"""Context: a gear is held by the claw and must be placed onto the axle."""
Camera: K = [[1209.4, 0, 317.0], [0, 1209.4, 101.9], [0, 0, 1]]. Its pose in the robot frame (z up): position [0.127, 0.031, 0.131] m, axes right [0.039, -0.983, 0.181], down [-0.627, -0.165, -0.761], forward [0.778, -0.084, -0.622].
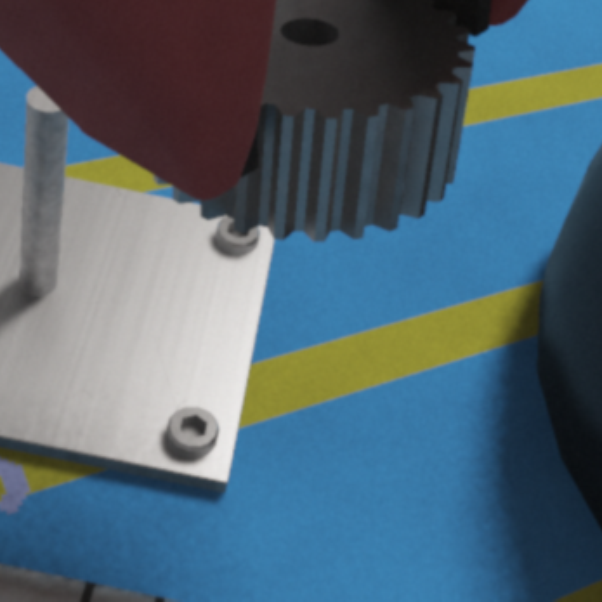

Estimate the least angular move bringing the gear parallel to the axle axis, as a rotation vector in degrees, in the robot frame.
[6, -8, 0]
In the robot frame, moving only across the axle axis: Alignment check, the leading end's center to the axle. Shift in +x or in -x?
+x
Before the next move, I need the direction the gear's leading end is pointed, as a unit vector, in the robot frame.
[-0.15, -0.11, -0.98]
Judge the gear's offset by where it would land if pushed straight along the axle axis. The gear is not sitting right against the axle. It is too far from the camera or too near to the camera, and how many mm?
Too near to the camera, by 21 mm.
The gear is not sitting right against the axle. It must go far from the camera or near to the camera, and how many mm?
Far from the camera, by 21 mm.
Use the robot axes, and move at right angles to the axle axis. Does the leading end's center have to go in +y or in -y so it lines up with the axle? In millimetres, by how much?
+y, 29 mm
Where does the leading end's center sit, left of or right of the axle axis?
right
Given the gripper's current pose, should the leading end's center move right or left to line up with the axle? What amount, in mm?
left, 28 mm
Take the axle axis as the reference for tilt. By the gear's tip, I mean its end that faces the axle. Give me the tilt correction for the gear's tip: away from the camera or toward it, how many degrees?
Away from the camera, 9°
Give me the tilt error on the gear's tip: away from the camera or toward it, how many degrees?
Toward the camera, 9°
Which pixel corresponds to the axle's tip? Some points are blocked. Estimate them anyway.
(48, 97)
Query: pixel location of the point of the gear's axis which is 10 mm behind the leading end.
(307, 59)
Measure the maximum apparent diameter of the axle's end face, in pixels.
44 px
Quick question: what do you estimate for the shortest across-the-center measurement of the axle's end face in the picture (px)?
27 px
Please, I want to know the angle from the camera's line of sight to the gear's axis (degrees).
57°
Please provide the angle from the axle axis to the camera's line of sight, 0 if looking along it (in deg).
50°
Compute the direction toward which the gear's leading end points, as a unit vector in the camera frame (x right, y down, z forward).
[-0.08, 0.86, 0.51]
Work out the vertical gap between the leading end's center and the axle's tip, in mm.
15 mm
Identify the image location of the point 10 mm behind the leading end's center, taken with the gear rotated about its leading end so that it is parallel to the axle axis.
(318, 69)
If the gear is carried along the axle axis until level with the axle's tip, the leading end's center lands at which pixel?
(275, 250)
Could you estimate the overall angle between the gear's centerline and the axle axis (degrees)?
10°
